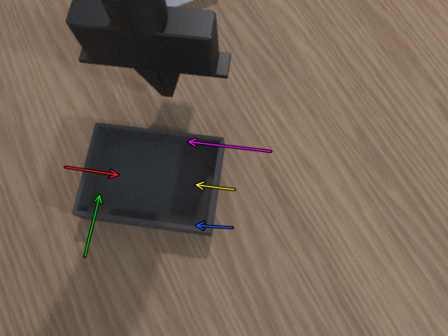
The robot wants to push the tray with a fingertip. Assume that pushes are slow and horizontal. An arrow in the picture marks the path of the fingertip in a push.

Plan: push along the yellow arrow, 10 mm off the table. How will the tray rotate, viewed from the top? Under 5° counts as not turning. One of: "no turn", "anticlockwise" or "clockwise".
no turn
